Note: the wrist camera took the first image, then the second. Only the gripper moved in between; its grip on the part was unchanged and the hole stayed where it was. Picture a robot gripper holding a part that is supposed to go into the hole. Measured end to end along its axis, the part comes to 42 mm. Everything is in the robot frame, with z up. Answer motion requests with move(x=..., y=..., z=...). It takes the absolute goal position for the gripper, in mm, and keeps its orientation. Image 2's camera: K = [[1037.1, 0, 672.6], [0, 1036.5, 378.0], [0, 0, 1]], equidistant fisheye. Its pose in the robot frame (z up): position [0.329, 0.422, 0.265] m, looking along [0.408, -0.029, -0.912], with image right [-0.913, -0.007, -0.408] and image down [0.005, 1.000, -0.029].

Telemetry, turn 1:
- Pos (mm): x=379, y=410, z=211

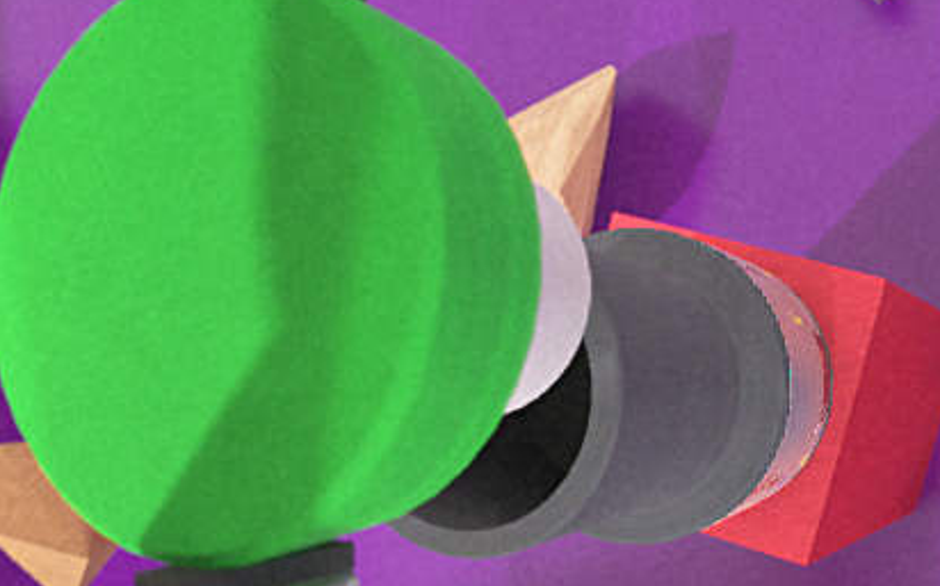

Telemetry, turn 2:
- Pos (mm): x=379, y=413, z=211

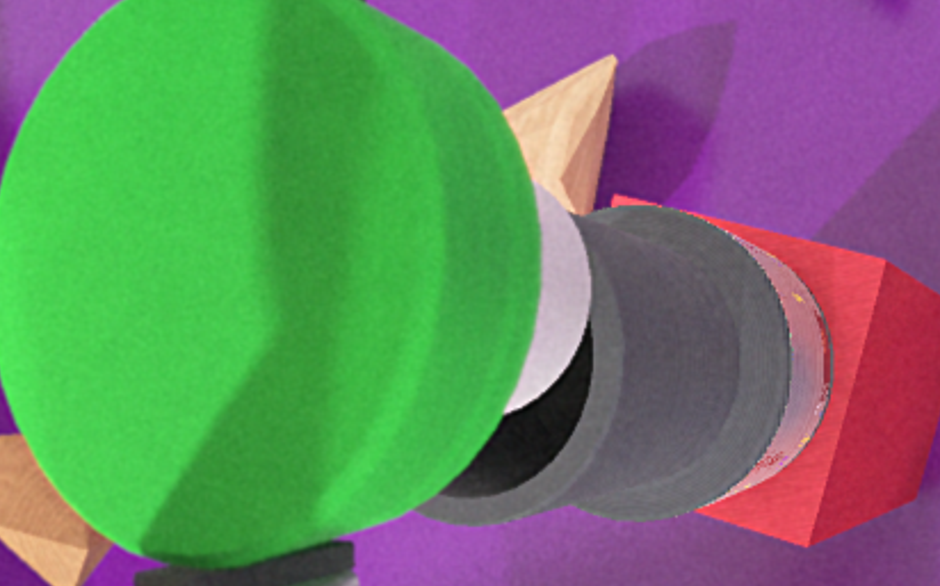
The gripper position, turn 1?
x=379, y=410, z=211
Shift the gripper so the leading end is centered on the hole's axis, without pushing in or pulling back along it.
move(x=380, y=419, z=211)
